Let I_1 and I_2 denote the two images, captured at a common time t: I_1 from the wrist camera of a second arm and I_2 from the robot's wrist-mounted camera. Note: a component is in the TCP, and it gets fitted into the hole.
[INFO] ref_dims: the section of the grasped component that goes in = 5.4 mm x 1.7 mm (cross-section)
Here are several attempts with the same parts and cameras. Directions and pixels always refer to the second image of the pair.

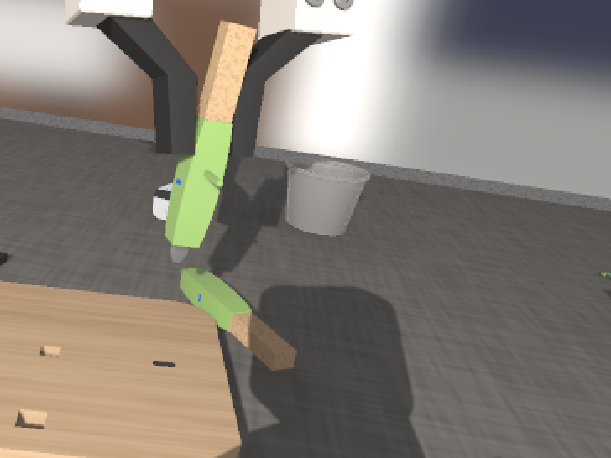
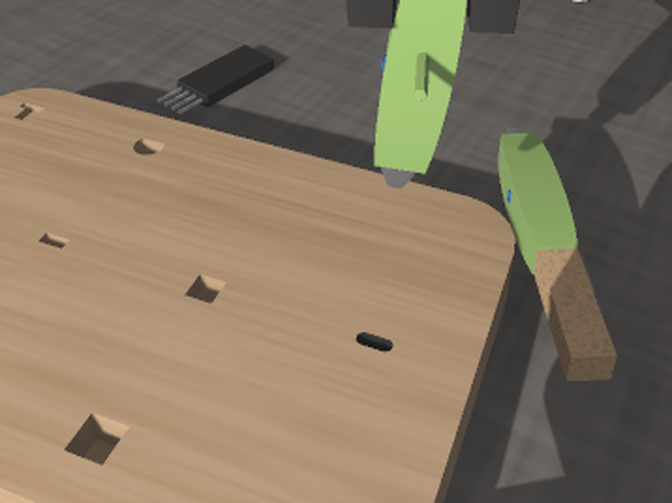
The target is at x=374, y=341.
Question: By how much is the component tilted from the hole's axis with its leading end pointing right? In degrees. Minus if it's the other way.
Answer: -6

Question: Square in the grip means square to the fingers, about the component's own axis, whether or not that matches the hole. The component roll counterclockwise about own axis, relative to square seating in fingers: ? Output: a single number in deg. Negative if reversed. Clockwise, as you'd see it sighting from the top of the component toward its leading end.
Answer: 0

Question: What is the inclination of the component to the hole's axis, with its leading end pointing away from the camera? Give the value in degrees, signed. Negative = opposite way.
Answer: 0

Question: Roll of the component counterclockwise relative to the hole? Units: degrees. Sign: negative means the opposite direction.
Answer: 16

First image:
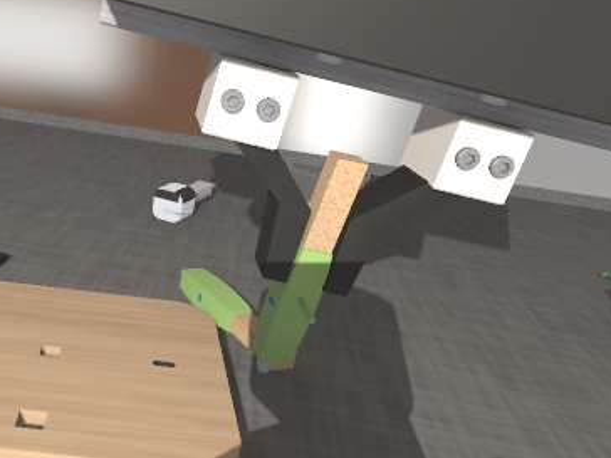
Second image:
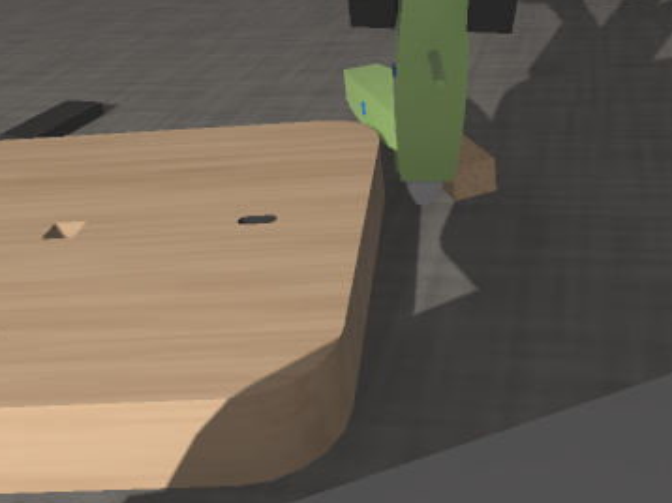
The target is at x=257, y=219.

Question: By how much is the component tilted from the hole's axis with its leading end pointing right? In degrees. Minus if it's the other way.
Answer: -5

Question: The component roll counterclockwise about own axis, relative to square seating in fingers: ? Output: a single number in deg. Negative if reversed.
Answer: 6

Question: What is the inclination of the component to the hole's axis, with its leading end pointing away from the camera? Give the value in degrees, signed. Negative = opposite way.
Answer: 8

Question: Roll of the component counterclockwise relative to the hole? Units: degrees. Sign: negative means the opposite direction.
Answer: 6
